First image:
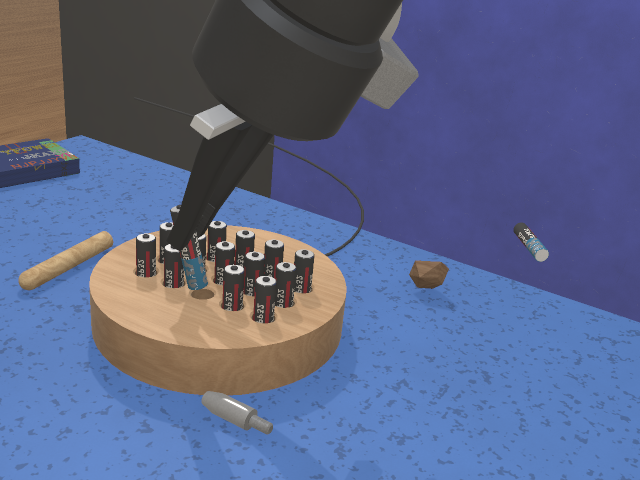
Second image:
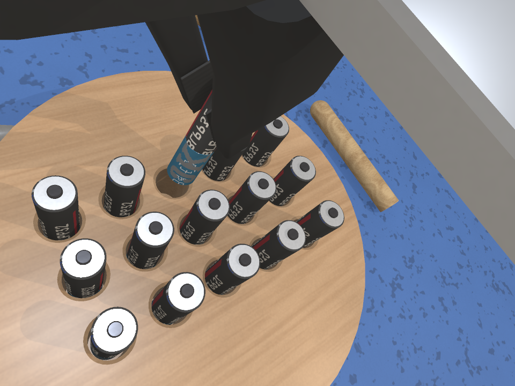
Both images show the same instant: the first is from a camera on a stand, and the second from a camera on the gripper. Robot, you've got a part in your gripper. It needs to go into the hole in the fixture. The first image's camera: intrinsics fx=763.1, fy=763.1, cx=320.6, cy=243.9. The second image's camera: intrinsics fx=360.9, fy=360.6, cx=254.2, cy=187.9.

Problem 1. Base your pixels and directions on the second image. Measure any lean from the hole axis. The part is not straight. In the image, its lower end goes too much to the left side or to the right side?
left

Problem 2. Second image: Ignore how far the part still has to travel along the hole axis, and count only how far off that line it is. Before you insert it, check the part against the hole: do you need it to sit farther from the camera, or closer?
Closer

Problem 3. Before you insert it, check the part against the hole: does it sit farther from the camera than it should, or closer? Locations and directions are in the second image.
Farther

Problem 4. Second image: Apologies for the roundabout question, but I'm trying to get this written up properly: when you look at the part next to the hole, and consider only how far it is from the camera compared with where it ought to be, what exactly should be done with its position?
Move it closer to the camera

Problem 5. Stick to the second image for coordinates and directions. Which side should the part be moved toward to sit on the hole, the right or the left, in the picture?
left

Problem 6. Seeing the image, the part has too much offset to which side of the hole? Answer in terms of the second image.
The right

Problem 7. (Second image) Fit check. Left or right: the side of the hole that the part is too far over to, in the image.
Right

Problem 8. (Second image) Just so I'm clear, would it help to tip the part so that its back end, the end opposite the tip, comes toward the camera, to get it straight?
Yes

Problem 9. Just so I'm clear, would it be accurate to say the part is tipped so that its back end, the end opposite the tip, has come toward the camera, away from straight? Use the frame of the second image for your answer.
No

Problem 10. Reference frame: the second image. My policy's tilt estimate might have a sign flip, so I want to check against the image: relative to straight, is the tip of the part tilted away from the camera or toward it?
The tip is tilted toward the camera.
